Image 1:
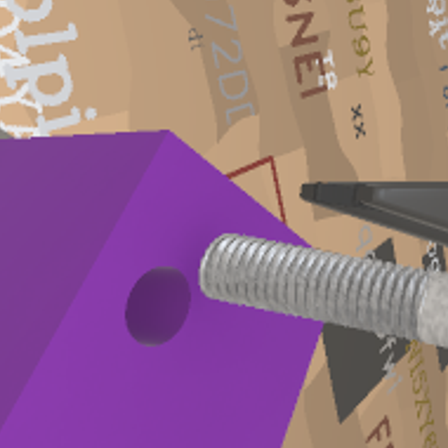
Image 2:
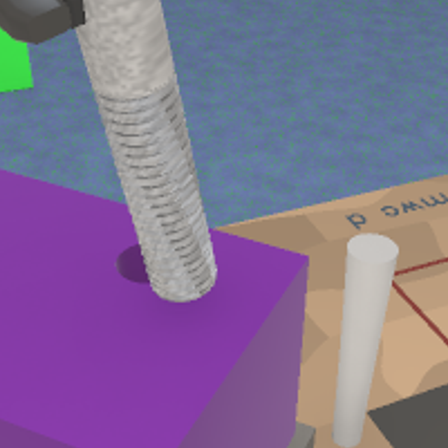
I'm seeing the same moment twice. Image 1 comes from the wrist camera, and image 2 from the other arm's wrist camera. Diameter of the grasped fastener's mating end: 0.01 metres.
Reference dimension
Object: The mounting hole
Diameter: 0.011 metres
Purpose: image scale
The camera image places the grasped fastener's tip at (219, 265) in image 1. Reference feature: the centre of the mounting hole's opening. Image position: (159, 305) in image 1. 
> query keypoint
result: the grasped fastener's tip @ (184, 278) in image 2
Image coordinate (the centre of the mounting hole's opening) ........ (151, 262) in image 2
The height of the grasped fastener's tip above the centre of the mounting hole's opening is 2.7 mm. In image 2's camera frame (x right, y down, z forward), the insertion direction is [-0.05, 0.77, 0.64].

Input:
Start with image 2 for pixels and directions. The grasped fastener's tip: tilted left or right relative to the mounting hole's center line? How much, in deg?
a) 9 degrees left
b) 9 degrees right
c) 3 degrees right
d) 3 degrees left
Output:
b

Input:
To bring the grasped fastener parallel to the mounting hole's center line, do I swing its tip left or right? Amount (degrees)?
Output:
9 degrees left

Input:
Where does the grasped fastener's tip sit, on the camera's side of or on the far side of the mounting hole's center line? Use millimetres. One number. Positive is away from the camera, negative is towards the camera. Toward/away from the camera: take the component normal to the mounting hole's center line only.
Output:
-8.1

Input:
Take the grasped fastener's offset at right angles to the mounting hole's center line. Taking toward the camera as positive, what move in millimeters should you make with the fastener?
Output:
-8.1 mm

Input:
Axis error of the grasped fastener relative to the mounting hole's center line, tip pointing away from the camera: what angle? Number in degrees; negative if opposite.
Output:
8

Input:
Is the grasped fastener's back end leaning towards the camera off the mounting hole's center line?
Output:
yes
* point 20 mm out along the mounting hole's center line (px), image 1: (272, 313)
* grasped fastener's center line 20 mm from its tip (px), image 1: (337, 288)
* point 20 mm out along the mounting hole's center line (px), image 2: (143, 147)
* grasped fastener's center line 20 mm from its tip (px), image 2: (157, 173)
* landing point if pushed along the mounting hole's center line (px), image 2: (185, 293)
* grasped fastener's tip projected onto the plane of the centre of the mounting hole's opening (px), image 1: (206, 264)

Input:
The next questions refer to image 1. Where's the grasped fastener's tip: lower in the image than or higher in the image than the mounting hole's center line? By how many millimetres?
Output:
6.1 mm higher

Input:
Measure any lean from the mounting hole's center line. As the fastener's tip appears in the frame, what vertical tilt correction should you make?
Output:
Tip tilted down
